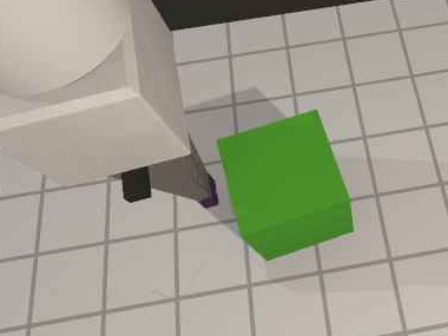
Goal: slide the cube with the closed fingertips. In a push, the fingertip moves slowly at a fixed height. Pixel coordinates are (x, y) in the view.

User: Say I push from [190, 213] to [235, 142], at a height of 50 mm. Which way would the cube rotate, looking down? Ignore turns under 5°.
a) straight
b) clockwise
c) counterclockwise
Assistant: b
